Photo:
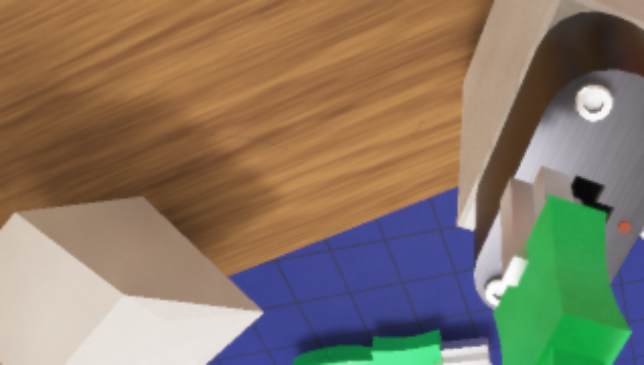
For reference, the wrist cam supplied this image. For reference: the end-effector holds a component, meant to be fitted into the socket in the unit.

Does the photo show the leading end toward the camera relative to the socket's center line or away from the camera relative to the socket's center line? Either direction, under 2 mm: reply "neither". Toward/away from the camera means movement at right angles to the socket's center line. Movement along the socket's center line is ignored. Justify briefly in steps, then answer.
Leading end at x=540, y=199, socket at x=575, y=209
Gap along the axis ≈ 14.0 mm
Pushed straight in, it lands at x=535, y=146
Its miss has a component of 67.9 px toward the camera
Scale that way ≈ 5.96 px/mm
Offset = 67.9 / 5.96 = 11.4 mm
Answer: Toward
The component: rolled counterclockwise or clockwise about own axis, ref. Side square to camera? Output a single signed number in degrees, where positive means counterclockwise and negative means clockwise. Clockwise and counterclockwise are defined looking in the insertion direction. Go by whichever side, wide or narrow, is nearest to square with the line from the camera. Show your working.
Across its leading end, its midline runs from x=506, y=188 to x=573, y=210
Square to the camera, that would run from x=504, y=202 to x=576, y=196
So it's rolled about 27° clockwise
Answer: -27
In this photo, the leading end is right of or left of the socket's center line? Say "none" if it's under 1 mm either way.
Left
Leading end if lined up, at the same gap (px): x=584, y=265
